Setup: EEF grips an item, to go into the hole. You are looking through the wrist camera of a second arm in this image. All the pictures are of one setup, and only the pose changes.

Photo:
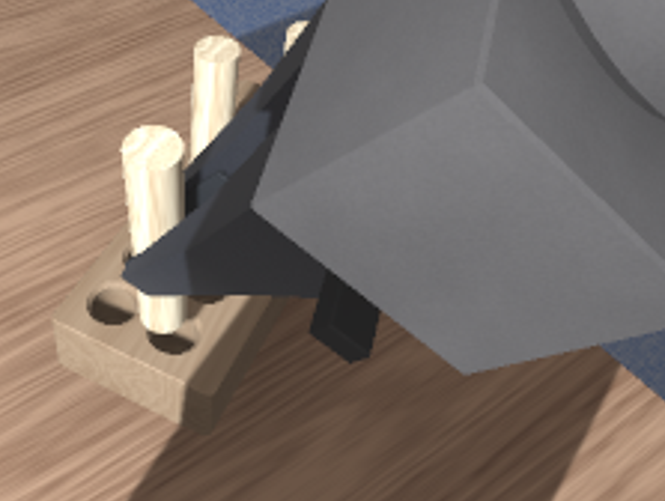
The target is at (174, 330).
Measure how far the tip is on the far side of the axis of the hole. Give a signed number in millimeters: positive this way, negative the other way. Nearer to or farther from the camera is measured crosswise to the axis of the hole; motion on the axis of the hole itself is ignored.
1.2

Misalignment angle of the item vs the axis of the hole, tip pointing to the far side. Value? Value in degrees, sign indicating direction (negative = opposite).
5

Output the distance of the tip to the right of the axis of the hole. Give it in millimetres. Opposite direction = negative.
-4.1
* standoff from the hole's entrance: 9.0 mm

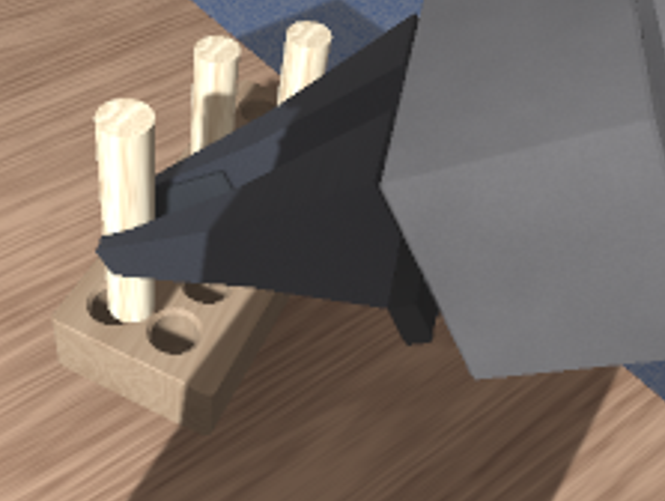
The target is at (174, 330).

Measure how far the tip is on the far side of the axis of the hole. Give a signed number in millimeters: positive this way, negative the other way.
5.9

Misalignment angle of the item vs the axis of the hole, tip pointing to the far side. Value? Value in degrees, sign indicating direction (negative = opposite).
0

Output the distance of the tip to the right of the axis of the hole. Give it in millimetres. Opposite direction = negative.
-15.1
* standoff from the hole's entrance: 8.5 mm

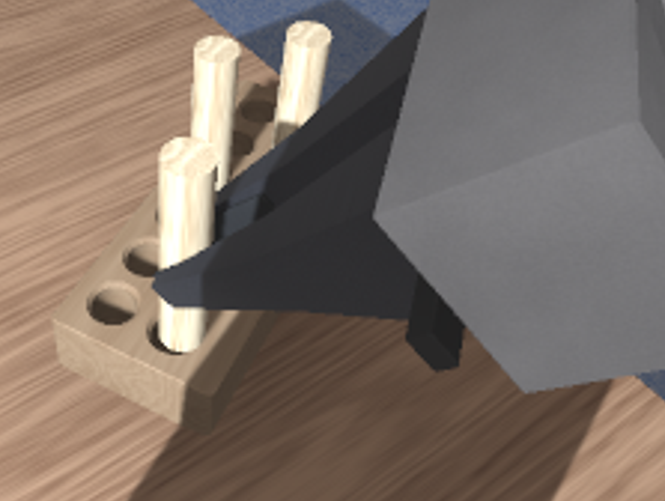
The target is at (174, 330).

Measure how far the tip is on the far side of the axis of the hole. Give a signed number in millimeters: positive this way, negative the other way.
-0.8

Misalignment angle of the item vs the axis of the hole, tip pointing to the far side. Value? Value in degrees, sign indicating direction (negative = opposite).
0

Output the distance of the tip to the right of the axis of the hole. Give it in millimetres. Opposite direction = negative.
2.7
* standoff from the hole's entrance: 0.1 mm

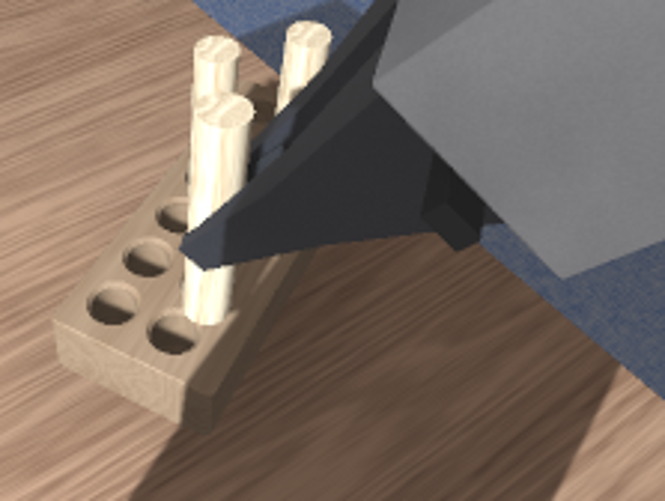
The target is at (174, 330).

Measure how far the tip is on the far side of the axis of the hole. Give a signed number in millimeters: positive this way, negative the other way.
3.5

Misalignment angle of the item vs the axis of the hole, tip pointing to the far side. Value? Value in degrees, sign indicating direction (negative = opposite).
-3

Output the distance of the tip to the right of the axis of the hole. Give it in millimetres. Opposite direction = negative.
10.7
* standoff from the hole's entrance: 10.8 mm

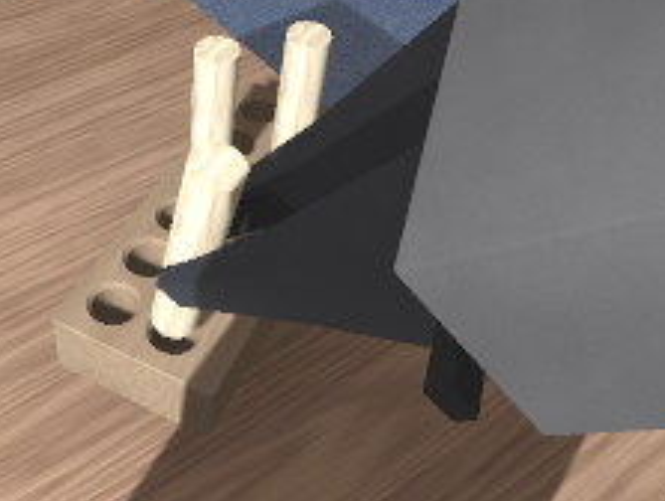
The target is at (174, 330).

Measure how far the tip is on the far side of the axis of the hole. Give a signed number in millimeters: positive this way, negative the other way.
0.1

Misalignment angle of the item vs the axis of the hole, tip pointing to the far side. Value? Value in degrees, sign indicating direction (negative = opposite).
8

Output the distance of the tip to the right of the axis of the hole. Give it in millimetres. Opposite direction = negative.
-0.1
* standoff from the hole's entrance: 8.3 mm

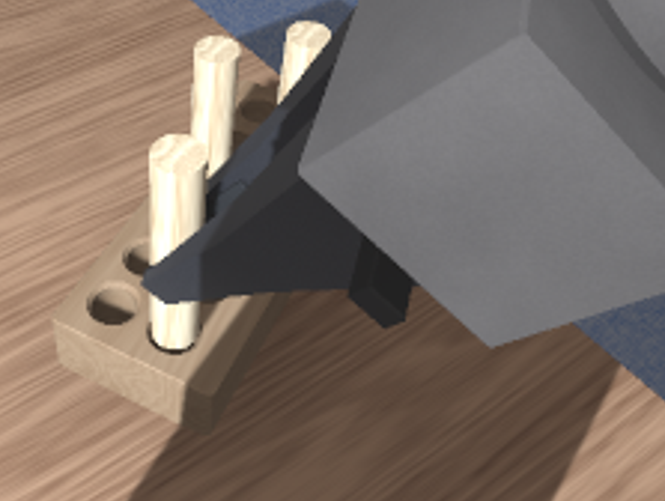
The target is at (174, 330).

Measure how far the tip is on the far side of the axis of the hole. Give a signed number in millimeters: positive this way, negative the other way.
0.0

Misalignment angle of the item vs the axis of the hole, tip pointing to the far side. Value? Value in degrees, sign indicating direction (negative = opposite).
0

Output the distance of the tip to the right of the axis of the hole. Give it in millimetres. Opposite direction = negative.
0.0
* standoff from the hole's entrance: 0.5 mm

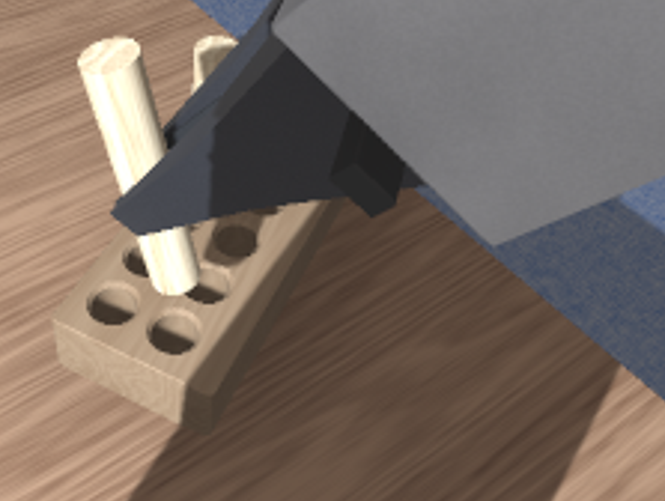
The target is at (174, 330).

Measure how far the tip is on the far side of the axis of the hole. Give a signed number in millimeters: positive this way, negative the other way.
0.0

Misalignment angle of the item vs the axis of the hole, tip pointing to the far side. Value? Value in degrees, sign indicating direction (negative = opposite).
-4

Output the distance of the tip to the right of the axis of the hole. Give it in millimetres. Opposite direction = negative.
0.0
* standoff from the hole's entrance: 31.3 mm

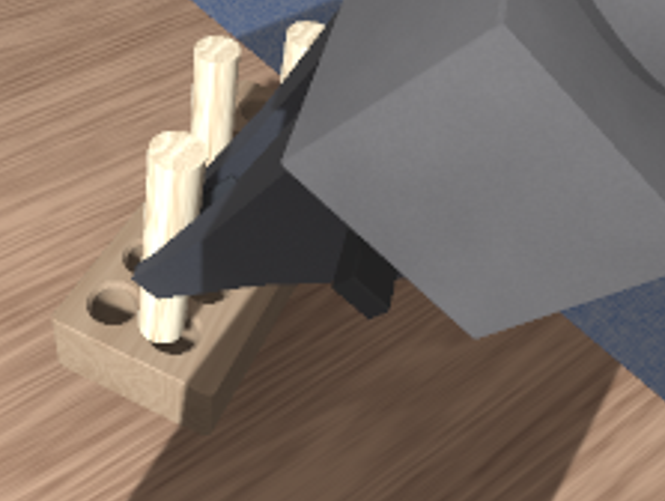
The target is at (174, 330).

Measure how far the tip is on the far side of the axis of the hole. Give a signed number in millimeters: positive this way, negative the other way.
2.5

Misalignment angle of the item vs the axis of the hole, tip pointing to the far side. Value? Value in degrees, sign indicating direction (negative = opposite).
1

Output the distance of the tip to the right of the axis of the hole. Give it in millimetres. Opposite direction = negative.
-4.6
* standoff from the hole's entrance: 0.6 mm
